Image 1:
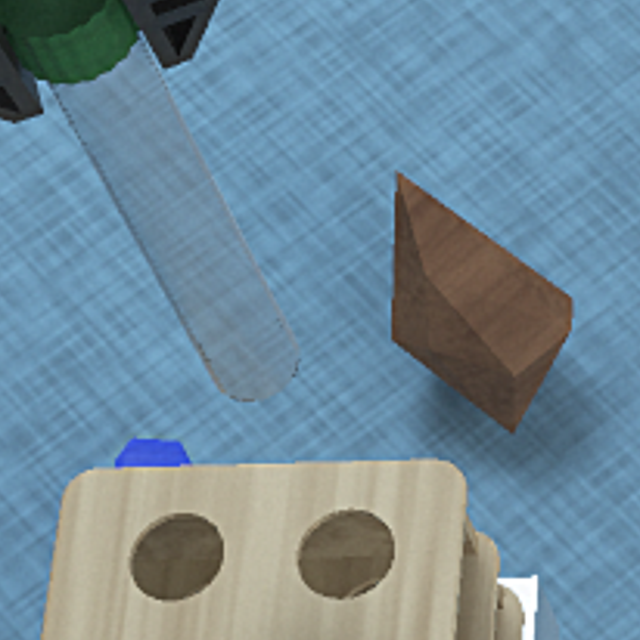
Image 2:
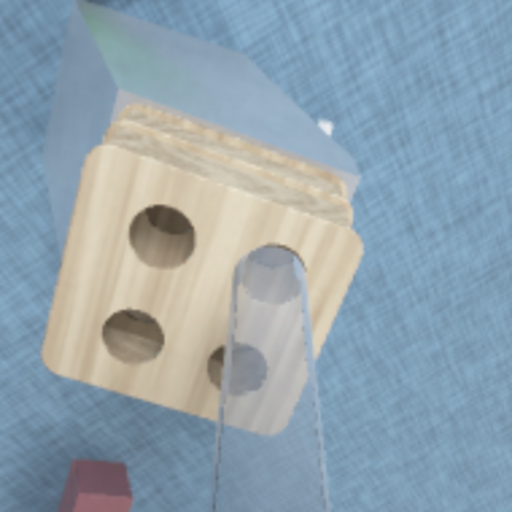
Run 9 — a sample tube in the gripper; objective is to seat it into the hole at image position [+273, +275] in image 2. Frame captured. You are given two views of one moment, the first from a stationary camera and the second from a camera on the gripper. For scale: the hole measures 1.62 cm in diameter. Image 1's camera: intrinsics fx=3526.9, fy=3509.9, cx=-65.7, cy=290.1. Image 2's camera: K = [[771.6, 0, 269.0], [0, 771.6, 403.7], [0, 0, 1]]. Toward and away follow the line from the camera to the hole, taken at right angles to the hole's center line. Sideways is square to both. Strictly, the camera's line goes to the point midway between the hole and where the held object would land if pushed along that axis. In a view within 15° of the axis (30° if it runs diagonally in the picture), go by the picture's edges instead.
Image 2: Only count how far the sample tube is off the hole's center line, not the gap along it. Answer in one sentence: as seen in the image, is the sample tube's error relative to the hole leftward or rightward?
Its error is leftward.

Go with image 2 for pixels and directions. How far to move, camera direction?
15.0 mm away from the camera.

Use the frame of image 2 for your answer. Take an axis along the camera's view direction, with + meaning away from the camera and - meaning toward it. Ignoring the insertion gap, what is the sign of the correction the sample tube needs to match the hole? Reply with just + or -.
+

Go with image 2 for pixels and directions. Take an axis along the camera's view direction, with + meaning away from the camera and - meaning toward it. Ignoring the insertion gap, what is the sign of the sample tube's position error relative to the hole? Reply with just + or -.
-
